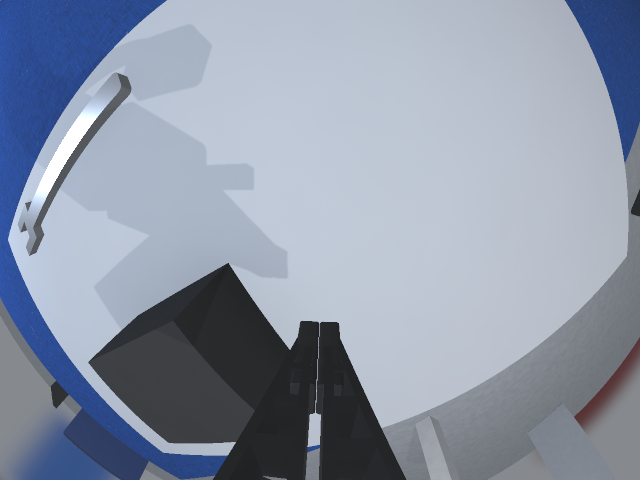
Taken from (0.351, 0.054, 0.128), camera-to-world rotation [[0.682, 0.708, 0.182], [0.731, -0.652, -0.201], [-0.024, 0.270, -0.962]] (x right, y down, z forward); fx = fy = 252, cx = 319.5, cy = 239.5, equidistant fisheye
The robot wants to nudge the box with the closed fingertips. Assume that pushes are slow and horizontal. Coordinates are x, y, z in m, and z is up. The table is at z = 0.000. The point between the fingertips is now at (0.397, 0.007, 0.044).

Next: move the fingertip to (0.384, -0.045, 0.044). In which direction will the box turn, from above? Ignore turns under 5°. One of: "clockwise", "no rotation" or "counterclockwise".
no rotation

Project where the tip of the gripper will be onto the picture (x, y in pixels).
(224, 370)

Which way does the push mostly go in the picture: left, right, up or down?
left

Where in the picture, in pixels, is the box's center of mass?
(189, 367)

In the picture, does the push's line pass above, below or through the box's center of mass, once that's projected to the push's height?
Through it
